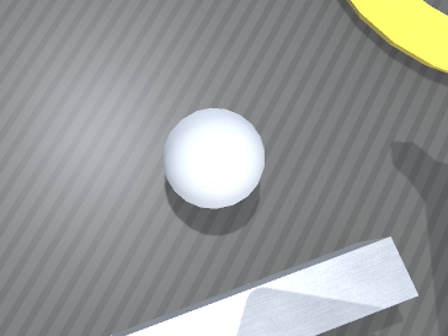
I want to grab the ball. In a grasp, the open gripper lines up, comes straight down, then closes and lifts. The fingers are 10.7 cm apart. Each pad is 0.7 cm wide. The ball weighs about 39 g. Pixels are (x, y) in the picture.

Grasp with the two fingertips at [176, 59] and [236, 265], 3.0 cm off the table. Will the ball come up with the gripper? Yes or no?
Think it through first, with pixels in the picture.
Way in: clear.
The fingers overlap it by 2.0 cm from their tips.
Width at the pads: 4.7 cm
Once gripped, the pads press on it about 10° from head-on.
Weight: about 39 g
Center of mass: [213, 158], 0.5 cm horizontally from the middle of where it's gripped
The pads can hold that.
Answer: Yes
